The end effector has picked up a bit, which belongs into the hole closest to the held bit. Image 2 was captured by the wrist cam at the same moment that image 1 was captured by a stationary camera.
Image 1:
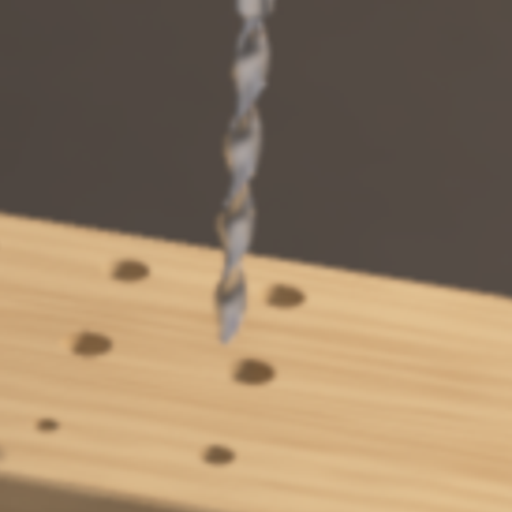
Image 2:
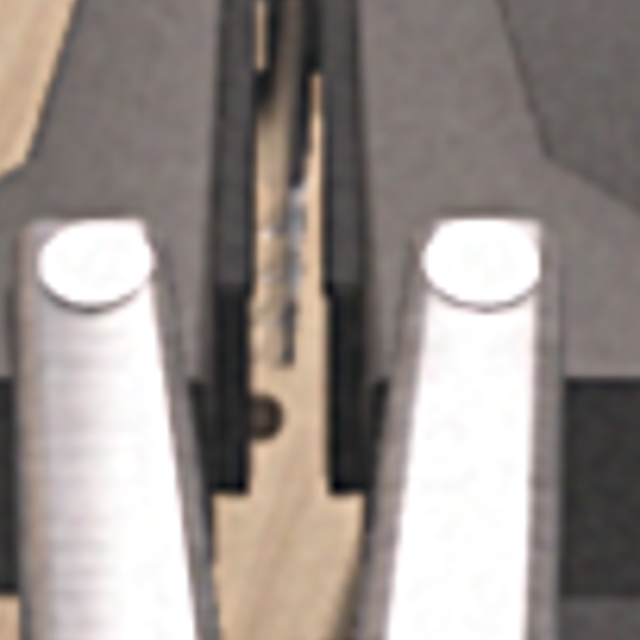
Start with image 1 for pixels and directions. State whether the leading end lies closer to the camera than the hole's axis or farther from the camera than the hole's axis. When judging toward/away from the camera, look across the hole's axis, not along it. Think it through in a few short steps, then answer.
Image 1: leading end at [226, 336], hole at [216, 455]
Image 2: leading end at [272, 357], hole at [260, 417]
Let g be the gap along the axis, d the offset away from image 1's camera, and s the offset to the right in image 1
s ≈ -0.1 mm
In image 1 it looks 11.1 mm out along the axis: 0.86 g + 0.52 d = 11.1
In image 2 it looks 1.0 mm across the axis (right is positive): -0.97 d + 0.24 s = 1.0
Solving: g = 13.5 mm, d = -1.1 mm
Final answer: closer

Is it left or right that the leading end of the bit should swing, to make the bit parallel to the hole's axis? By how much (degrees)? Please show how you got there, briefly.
Leading end at [226, 336]
30 mm back along its center line: [250, 46]
If it were straight, that would be at [253, 43]
The difference has a component of 2.0 px left
At about 11.24 px/mm, that's 2.0 / 11.24 = 0.2 mm
Its tail end leans asin(0.2 / 30) = 0° that way
Final answer: 0 degrees
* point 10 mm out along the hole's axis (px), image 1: [224, 365]
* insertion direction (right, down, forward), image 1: [-0.07, 0.88, 0.48]
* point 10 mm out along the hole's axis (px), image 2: [258, 371]
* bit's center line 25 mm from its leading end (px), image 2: [280, 222]
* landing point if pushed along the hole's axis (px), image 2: [274, 421]
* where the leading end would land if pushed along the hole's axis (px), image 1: [215, 460]
